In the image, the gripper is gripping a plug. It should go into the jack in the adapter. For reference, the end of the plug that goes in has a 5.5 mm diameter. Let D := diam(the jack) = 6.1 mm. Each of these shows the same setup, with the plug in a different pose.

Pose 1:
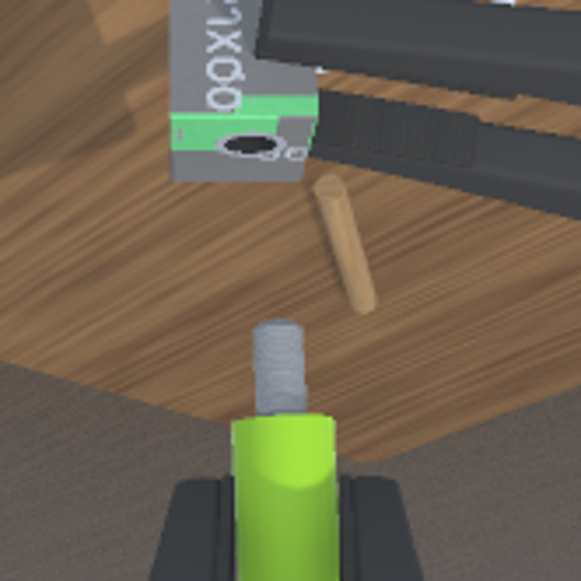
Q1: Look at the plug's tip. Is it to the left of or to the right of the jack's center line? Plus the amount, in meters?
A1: Right, 0.003 m

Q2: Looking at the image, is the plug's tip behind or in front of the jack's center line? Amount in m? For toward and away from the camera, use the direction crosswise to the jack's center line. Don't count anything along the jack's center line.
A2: Behind, 0.001 m

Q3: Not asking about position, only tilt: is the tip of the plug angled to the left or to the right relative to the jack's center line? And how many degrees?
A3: Left, 2°
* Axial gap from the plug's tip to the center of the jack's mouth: 0.021 m

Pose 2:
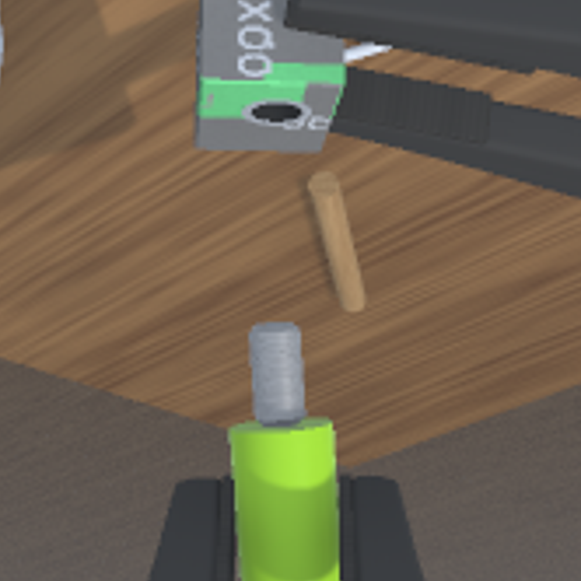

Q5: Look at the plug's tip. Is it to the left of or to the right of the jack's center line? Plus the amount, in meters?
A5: 0.000 m

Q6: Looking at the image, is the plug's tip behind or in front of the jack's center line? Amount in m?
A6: In front, 0.008 m

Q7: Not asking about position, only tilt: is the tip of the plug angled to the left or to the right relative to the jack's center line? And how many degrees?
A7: Left, 4°
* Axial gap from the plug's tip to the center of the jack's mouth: 0.027 m

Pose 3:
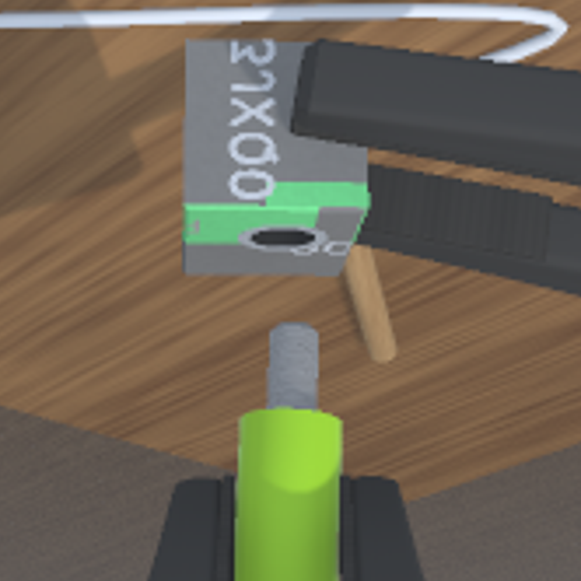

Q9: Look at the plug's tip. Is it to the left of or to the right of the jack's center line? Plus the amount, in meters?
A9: Right, 0.001 m

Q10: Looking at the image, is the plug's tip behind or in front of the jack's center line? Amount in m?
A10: Behind, 0.029 m

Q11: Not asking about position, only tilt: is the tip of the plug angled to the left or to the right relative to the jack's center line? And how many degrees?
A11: Right, 3°
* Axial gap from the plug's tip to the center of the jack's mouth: 0.002 m

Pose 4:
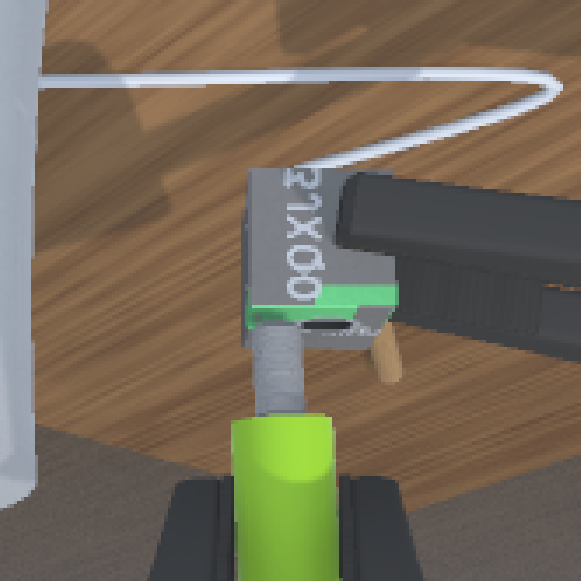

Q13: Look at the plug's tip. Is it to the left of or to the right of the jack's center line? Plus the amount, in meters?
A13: Left, 0.006 m

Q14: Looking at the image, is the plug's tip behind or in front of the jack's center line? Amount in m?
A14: In front, 0.006 m

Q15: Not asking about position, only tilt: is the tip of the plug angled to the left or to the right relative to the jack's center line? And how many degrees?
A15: Left, 3°
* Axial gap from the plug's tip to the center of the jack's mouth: 0.001 m

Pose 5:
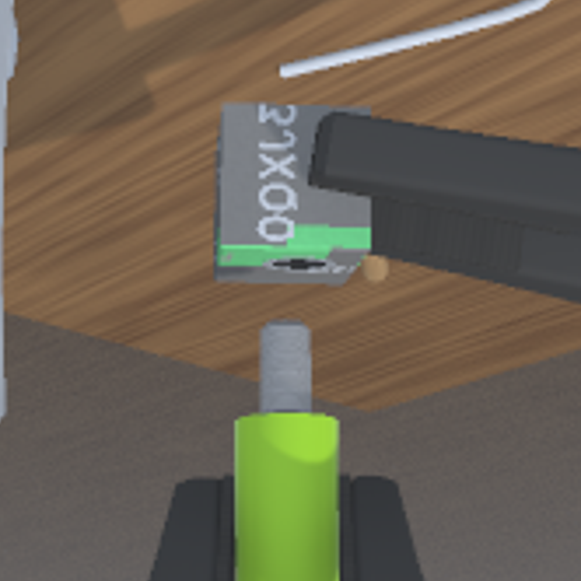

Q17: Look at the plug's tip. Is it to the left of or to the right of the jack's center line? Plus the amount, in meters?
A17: Left, 0.001 m

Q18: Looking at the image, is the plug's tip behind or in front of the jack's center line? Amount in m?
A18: In front, 0.001 m

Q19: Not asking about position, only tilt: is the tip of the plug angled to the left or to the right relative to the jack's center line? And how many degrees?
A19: Left, 1°
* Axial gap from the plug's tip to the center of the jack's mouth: 0.007 m

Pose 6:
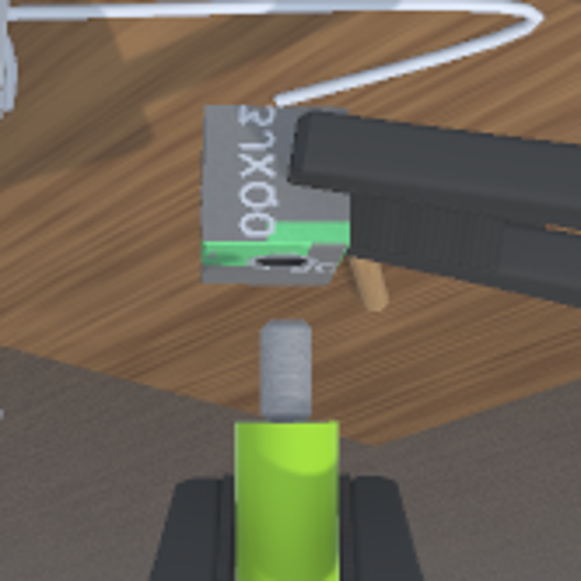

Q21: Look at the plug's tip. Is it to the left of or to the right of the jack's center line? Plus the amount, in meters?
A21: 0.000 m

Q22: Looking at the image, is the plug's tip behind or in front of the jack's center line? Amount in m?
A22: In front, 0.008 m

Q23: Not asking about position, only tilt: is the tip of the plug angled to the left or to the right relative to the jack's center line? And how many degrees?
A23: 0°
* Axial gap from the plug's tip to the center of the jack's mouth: 0.008 m

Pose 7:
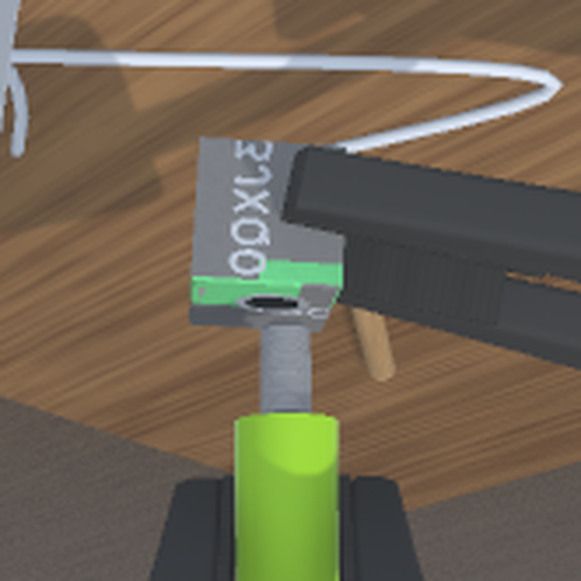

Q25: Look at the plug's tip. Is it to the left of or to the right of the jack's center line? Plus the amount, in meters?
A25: Right, 0.002 m

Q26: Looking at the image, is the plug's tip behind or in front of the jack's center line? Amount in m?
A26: In front, 0.001 m

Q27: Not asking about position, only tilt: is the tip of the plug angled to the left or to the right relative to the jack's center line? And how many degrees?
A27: Left, 3°
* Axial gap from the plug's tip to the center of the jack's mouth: 0.002 m

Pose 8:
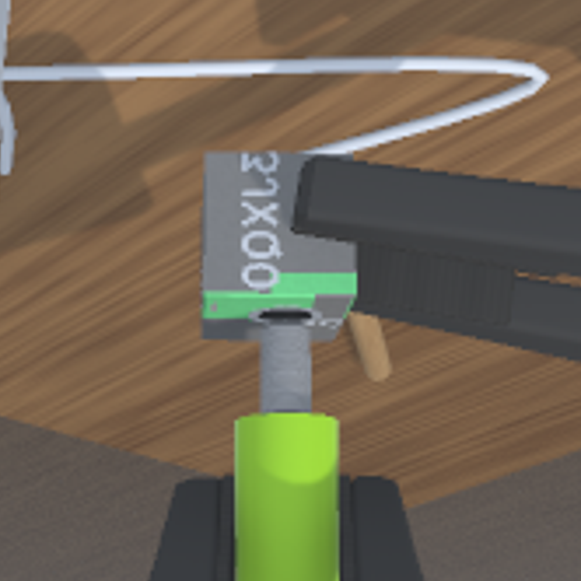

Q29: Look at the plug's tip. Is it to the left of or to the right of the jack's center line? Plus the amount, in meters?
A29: 0.000 m

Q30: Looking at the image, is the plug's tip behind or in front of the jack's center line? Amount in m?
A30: 0.000 m

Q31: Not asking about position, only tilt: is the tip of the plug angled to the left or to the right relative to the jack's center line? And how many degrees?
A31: 0°
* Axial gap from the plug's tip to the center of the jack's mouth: 0.001 m
